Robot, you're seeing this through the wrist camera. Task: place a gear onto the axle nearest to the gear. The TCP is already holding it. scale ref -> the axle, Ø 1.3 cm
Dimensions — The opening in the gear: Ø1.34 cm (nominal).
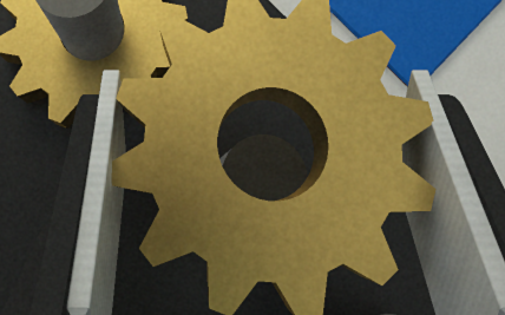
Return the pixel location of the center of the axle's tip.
(264, 178)

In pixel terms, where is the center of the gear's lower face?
(264, 149)

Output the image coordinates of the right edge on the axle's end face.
(307, 179)

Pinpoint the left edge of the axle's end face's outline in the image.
(220, 178)

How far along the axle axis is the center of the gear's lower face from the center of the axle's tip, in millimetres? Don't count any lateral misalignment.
Hard to tell when looking along the axis: about 2 to 14 mm. A side view would help.

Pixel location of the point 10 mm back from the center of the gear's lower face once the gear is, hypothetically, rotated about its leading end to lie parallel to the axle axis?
(274, 144)

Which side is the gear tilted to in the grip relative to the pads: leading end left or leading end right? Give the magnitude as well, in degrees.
0°

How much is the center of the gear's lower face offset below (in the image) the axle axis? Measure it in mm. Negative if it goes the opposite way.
-3.4

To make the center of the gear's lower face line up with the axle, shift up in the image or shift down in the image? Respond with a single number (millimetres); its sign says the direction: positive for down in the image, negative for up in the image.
3.4

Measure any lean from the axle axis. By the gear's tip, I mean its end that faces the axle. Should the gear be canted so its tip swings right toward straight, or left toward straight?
Left

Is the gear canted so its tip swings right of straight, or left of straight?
Right
